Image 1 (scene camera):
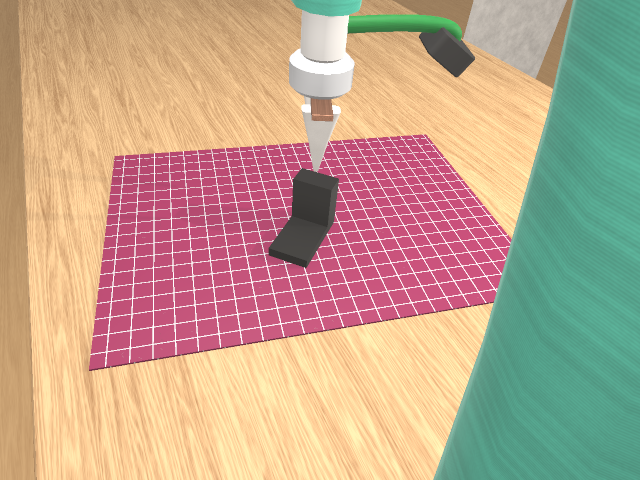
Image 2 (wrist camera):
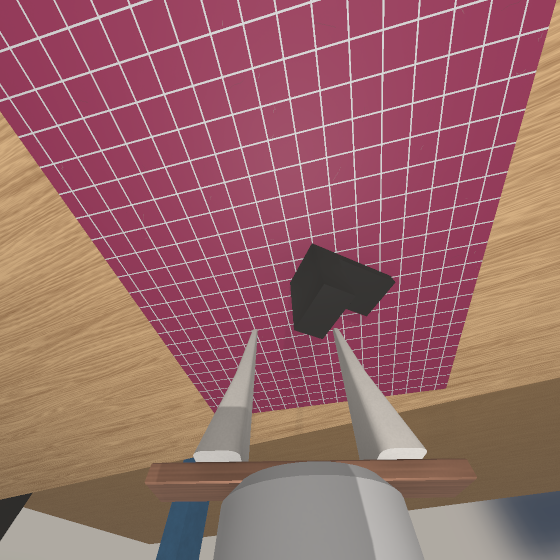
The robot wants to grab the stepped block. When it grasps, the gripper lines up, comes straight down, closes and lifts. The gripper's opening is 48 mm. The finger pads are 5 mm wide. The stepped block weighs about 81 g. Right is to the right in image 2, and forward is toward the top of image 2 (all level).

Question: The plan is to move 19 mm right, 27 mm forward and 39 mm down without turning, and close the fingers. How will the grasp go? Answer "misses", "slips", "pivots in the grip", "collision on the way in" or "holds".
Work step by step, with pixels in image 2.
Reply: Open fingertips: (285, 264) and (353, 263)
Their height above the table: 36 mm
Way in: clear.
The fingers overlap it by 25 mm from their tips.
They meet a corner or a slope.
That's too steep for friction to hold.
Answer: slips

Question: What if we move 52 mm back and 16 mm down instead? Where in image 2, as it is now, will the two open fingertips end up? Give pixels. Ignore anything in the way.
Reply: (262, 363) and (321, 362)

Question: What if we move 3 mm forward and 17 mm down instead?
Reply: (259, 309) and (328, 308)

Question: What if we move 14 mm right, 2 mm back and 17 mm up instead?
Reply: (279, 355) and (361, 353)

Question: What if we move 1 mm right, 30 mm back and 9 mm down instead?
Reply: (262, 351) and (327, 350)

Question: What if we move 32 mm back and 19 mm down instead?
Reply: (261, 343) and (323, 342)

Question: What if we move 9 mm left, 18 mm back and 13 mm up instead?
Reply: (242, 367) and (319, 366)

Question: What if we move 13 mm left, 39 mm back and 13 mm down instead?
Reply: (243, 354) and (306, 353)

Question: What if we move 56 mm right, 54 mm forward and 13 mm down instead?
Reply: (355, 243) and (441, 242)
